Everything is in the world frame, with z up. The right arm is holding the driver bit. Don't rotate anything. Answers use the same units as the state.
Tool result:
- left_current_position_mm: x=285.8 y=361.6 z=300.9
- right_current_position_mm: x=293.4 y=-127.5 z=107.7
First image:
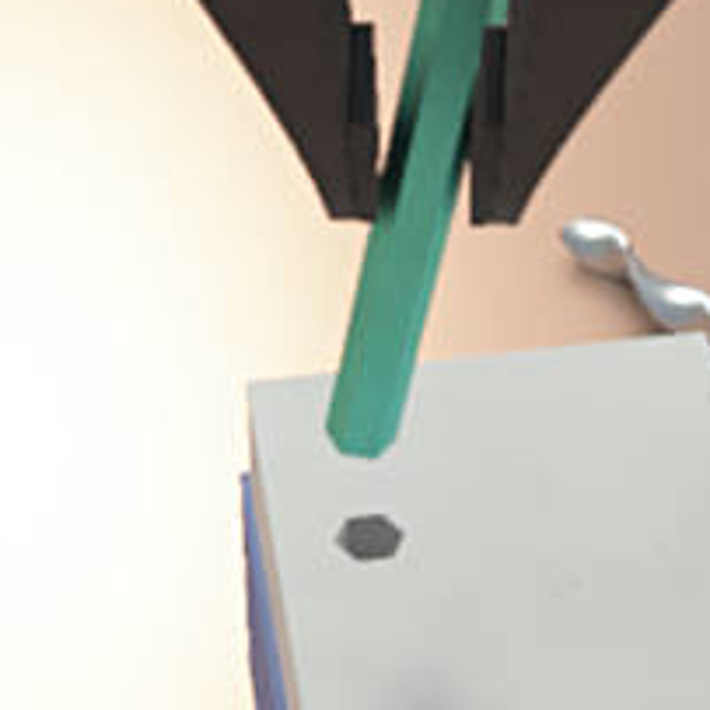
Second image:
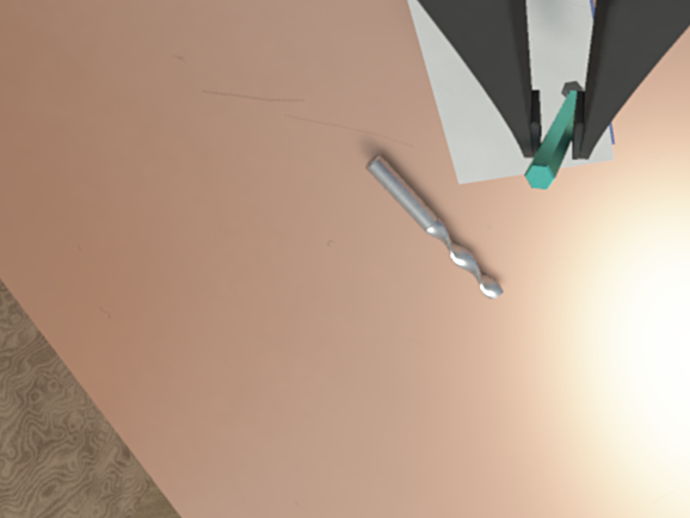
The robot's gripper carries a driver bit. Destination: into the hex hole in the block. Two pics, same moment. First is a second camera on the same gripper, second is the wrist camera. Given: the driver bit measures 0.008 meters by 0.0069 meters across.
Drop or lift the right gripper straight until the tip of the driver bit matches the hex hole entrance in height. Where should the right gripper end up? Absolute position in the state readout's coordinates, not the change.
x=293.4 y=-127.5 z=89.2
